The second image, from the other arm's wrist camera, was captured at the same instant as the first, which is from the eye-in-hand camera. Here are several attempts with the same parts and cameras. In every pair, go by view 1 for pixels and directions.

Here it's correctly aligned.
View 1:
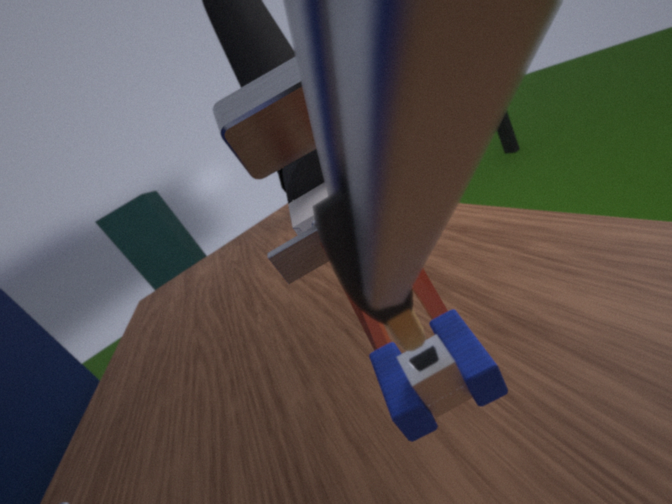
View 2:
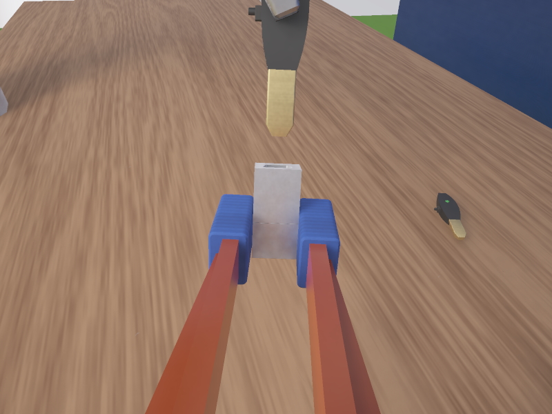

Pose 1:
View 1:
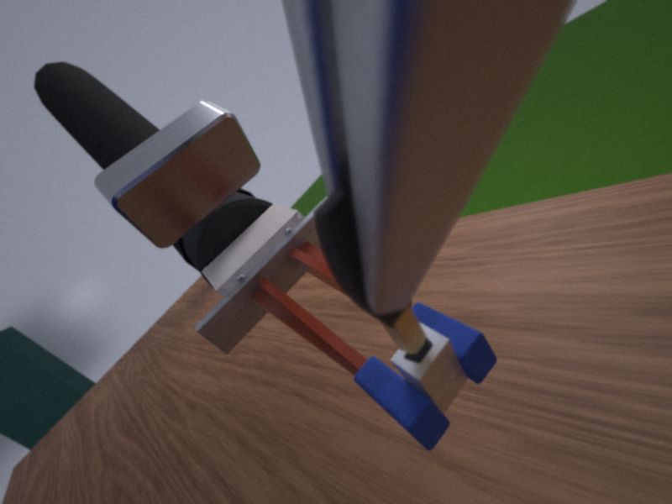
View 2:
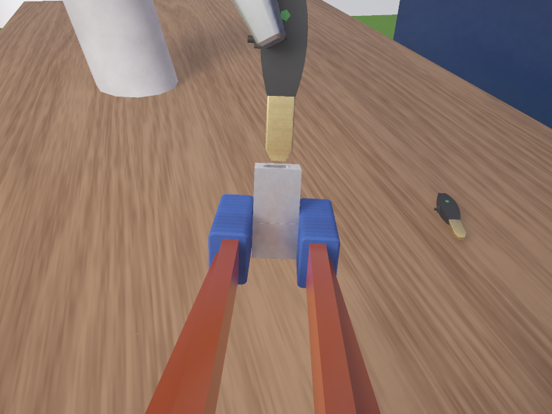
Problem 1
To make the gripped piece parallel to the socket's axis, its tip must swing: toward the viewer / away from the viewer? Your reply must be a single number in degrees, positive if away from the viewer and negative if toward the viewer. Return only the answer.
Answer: 0

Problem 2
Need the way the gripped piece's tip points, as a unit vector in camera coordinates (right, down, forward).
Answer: [0.43, 0.63, 0.65]

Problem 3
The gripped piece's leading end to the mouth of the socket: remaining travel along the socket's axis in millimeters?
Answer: 2 mm

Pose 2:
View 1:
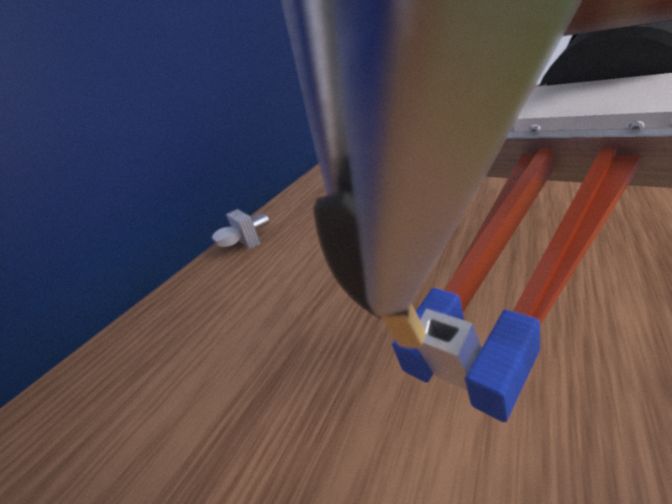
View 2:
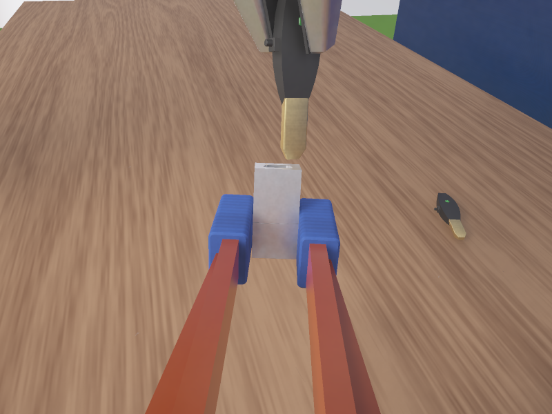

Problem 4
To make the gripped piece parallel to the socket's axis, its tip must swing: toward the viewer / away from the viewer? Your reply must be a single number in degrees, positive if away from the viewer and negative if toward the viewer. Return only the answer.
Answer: 0

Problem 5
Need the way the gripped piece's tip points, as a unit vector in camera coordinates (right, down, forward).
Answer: [0.42, 0.63, 0.65]

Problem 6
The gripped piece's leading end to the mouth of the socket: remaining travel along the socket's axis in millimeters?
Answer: 1 mm

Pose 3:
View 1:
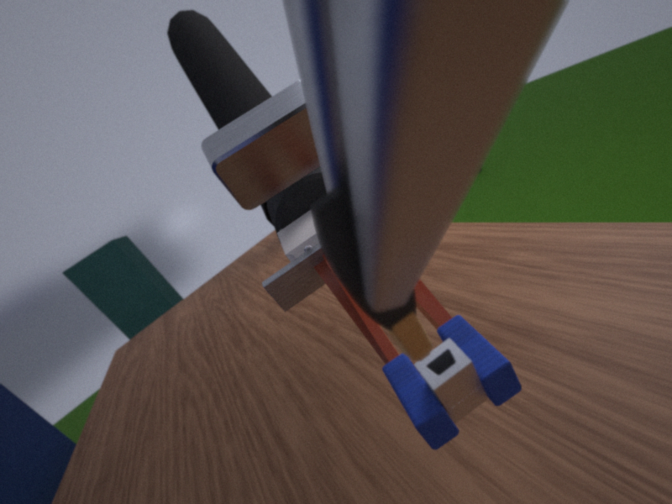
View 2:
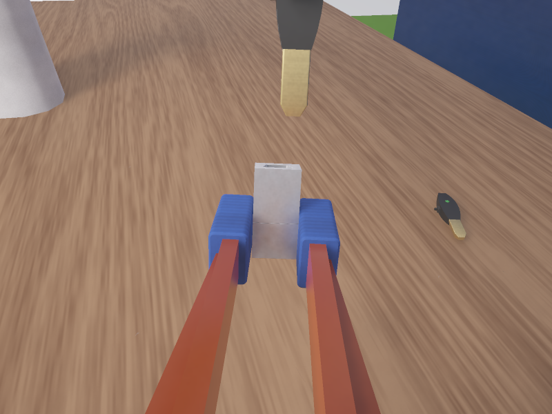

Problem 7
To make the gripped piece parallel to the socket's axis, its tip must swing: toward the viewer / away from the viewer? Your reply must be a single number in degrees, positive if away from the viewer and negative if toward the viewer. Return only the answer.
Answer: 3

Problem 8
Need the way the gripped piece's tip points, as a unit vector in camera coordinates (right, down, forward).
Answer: [0.46, 0.68, 0.58]

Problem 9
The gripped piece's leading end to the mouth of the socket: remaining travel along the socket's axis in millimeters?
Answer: 13 mm

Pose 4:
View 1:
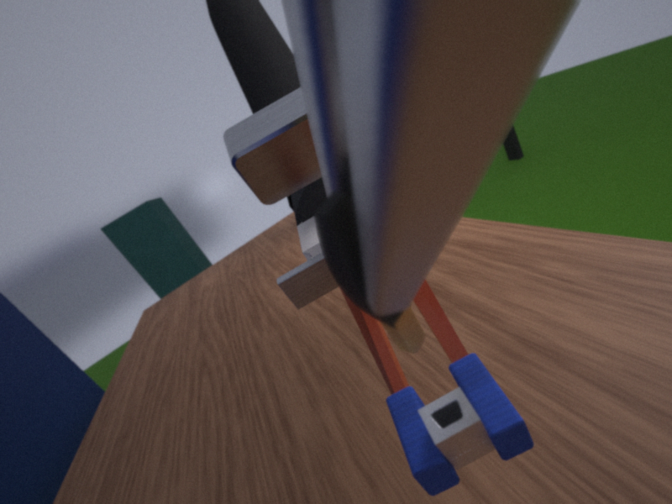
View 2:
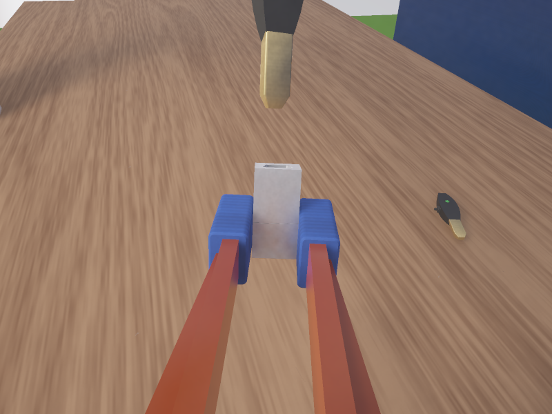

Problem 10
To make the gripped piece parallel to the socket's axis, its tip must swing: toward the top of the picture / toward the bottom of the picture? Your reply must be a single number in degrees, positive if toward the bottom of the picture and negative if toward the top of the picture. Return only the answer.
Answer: 1

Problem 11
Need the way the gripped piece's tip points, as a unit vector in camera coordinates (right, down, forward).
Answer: [0.43, 0.63, 0.65]

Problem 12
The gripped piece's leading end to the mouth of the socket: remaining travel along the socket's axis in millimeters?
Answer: 15 mm
